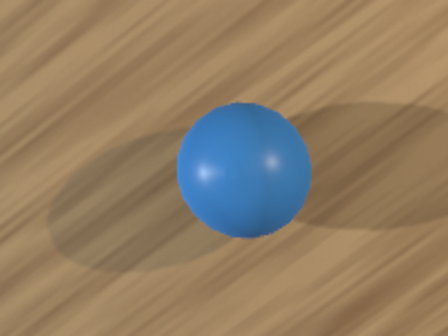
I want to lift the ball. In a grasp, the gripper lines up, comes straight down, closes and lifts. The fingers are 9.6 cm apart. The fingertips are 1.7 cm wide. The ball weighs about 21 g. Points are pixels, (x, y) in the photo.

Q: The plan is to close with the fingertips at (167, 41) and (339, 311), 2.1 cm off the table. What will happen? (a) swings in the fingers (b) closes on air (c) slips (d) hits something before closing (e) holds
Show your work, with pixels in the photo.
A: Way in: clear.
The fingers overlap it by 2.0 cm from their tips.
Width at the pads: 4.0 cm
Once gripped, the pads press on it head-on.
Weight: about 21 g
Center of mass: (245, 171), 0.2 cm horizontally from the middle of where it's gripped
The pads can hold that.
Answer: e
